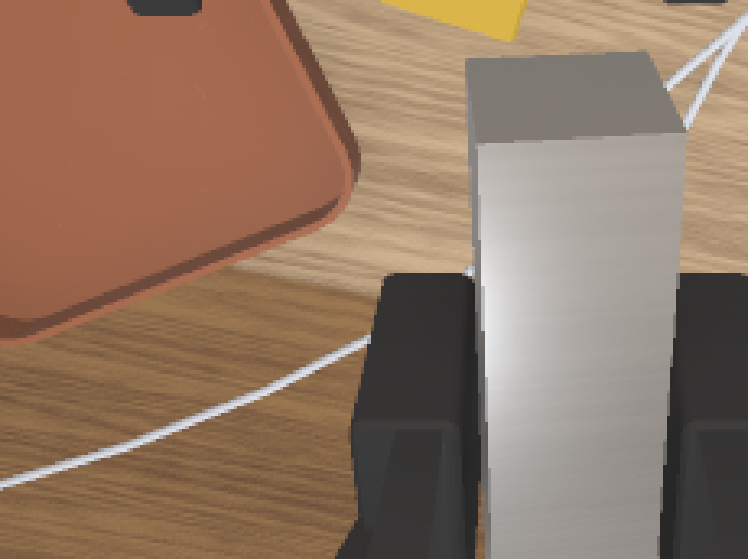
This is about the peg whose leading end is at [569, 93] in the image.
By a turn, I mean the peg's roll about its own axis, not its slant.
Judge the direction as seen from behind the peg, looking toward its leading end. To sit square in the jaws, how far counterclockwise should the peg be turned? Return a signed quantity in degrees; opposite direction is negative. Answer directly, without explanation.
7
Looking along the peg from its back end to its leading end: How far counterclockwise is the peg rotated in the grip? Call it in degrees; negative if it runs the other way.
-7
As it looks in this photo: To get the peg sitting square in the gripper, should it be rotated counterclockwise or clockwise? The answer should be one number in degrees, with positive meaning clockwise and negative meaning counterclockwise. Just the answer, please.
7
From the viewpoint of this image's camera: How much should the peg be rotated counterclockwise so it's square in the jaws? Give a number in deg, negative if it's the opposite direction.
-7
